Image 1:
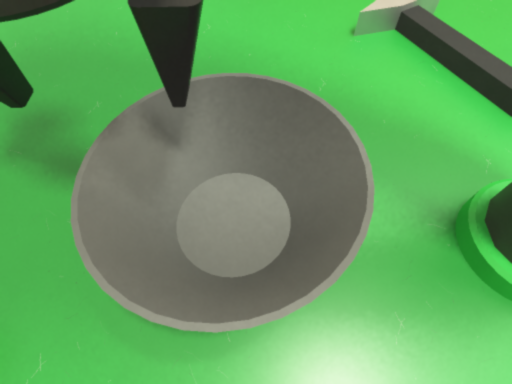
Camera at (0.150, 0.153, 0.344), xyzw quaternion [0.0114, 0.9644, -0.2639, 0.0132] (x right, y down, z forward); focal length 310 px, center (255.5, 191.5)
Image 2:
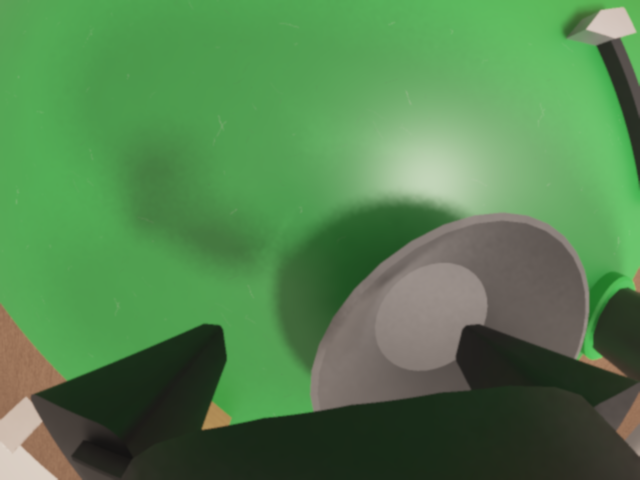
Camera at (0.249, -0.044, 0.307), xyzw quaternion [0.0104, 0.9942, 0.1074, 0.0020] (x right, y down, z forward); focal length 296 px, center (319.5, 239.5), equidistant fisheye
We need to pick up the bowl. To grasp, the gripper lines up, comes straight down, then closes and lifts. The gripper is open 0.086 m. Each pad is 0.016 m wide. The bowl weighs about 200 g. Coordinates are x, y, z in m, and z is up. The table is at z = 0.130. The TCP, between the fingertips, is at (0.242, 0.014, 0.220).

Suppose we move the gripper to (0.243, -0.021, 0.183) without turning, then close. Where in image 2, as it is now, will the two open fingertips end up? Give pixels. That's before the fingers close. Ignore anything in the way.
(238, 229) and (431, 232)

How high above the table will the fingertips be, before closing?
0.053 m

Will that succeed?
No

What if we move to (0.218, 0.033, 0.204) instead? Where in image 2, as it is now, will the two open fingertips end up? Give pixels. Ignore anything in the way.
(296, 363) and (482, 354)

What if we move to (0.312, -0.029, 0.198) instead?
(95, 223) and (269, 223)
